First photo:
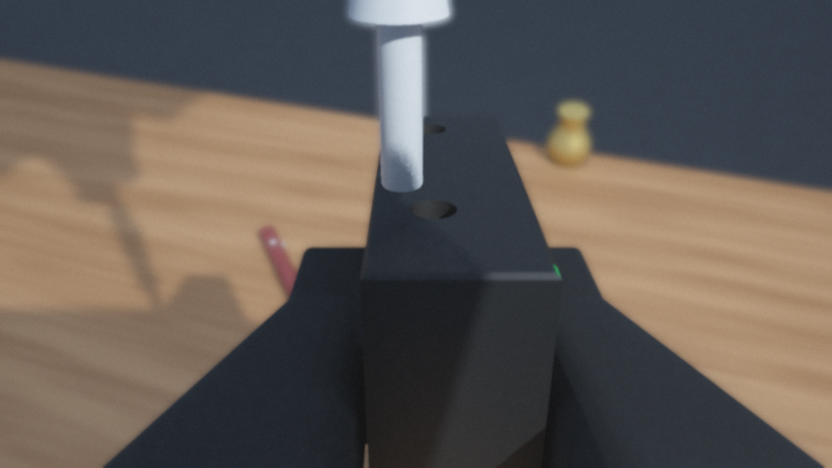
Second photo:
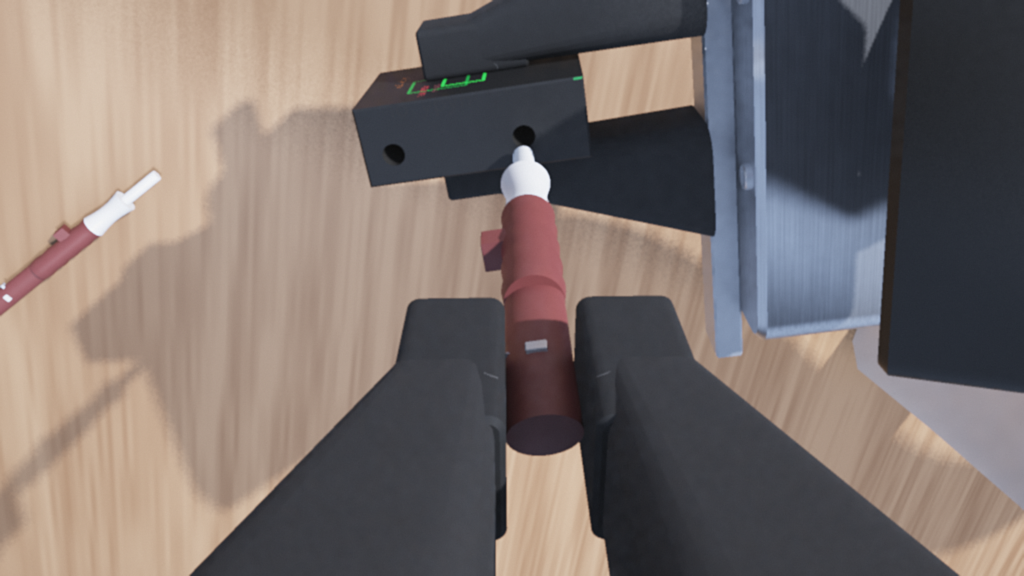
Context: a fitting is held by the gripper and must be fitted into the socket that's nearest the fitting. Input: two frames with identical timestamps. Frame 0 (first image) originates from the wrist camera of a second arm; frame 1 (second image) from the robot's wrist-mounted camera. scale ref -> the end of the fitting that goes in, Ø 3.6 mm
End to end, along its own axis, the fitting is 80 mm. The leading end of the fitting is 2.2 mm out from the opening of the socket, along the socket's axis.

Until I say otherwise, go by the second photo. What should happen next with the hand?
Tilt the fitting's tail end 2 deg to the left, pivoting on its tip. Move the fitting 3 mm toward the viewer. Then guide it straight in.
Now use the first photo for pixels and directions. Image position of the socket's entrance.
x=434, y=209
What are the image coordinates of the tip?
x=402, y=183
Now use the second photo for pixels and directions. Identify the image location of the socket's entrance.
x=523, y=136
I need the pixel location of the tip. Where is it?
x=523, y=155
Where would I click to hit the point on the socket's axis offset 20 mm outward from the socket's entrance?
x=522, y=173
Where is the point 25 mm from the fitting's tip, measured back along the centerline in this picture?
x=527, y=208
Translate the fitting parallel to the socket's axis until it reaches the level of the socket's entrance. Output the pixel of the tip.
x=523, y=151
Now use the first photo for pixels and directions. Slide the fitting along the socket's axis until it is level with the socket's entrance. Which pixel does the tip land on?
x=402, y=206
